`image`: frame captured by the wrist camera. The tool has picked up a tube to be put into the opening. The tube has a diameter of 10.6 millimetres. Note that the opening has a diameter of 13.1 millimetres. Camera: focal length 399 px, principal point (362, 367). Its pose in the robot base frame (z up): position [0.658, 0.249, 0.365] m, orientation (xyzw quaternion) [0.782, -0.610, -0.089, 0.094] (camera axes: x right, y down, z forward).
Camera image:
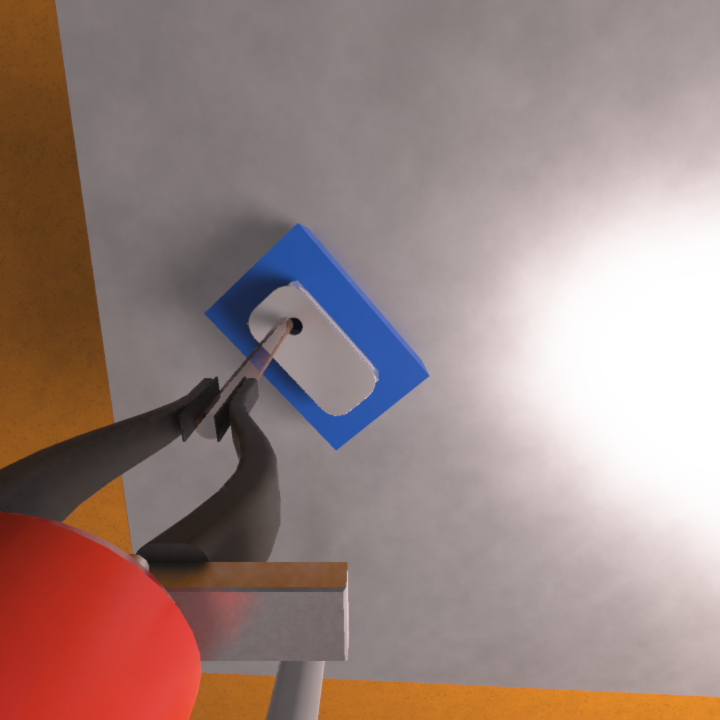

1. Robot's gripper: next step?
Tilt the tube's rear end 5° toward the top of the picture, pivoting on its tip. Shift the tube 4.6 mm to the right and 2.3 mm toward the bottom of the picture. Then guide it straight in.

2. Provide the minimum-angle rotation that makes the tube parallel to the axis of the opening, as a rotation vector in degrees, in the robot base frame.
[-3, 5, 0]

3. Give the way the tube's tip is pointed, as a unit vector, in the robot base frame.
[0.08, 0.05, -1.00]

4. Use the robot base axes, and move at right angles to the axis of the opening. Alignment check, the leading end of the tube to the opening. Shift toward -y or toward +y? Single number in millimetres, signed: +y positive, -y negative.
-5.1

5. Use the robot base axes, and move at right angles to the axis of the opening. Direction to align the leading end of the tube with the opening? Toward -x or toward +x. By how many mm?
1.1 mm -x

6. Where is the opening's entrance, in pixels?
(293, 326)

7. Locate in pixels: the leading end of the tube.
(285, 324)

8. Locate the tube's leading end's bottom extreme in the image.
(286, 331)

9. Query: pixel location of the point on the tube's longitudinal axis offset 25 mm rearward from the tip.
(278, 333)

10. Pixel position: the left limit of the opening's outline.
(284, 326)

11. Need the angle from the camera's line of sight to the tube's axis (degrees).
18

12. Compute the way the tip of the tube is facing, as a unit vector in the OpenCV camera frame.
[0.00, -0.34, 0.94]

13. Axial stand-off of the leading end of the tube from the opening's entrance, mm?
Can't tell exactly when looking along the axis: probably 1 to 32 mm. A side view would settle it.

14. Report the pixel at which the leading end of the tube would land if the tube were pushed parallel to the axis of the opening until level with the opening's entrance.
(287, 323)

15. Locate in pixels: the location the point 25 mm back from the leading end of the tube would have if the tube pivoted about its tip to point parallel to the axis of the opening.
(277, 330)

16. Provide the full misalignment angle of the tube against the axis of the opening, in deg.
5
